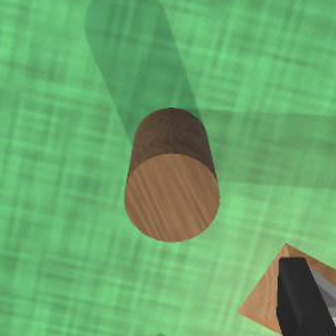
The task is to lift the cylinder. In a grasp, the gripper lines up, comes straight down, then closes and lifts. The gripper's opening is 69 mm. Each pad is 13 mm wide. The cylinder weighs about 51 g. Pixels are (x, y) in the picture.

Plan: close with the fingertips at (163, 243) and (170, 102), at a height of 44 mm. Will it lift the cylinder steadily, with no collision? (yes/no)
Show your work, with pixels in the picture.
Way in: clear.
The fingers overlap it by 23 mm from their tips.
Width at the pads: 39 mm
Once gripped, the pads press on it head-on.
Weight: about 51 g
Center of mass: (171, 167), 2 mm horizontally from the middle of where it's gripped
The pads can hold that.
Answer: yes
